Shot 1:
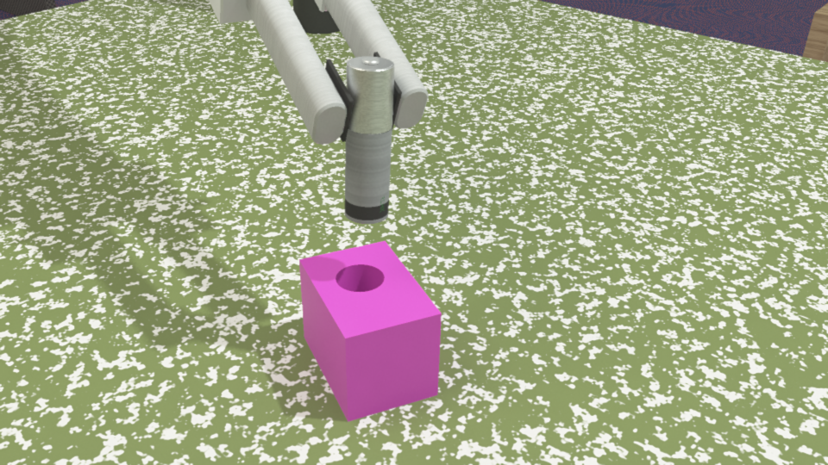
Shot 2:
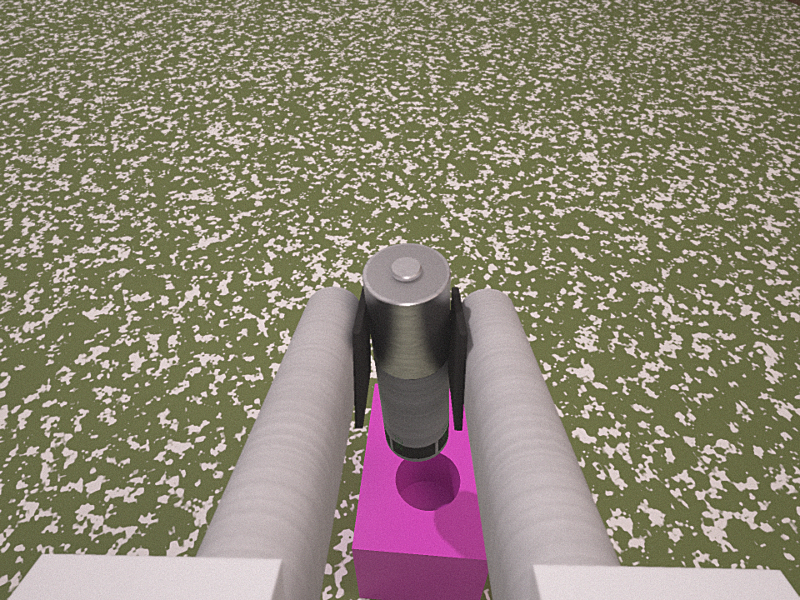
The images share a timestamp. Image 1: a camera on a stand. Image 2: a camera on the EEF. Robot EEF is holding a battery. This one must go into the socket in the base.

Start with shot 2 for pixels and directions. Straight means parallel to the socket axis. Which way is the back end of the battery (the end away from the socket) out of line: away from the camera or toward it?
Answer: Toward it

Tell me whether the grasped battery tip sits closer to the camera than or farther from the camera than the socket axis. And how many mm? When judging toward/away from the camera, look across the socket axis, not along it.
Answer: Closer, 1 mm

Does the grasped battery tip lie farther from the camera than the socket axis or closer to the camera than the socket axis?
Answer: Closer

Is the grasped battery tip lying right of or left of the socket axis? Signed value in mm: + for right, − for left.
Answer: -4

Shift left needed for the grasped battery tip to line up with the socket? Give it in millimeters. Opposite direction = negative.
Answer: -4

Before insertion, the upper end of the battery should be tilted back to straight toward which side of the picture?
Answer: Right

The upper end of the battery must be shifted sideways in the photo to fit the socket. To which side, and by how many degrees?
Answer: Right, 3°
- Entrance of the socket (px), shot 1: [360, 277]
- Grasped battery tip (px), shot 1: [366, 214]
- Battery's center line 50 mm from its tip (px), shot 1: [369, 100]
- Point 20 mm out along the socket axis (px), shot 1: [359, 238]
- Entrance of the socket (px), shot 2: [427, 479]
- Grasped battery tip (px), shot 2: [417, 433]
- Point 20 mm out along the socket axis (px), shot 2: [429, 447]
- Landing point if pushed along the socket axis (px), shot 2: [415, 482]
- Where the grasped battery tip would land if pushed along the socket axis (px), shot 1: [367, 274]

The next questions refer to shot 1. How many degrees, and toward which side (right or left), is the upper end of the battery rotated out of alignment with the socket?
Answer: 2° to the right

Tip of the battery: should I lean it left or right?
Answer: Right.
